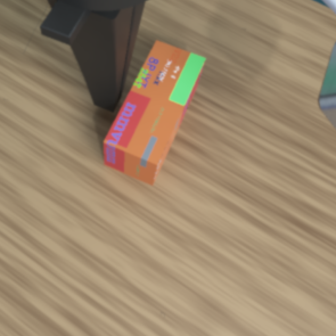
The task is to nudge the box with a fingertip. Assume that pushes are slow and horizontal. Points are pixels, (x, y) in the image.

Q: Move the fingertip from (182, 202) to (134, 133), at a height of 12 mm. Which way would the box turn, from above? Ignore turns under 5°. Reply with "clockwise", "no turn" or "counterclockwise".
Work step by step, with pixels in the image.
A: In the image, it goes mostly up.
The center of mass is at (154, 112). Projected to the push's height, it's at (153, 116).
The push's line passes left of the center of mass.
Pushing up, left of the center of mass, turns it clockwise.
Answer: clockwise
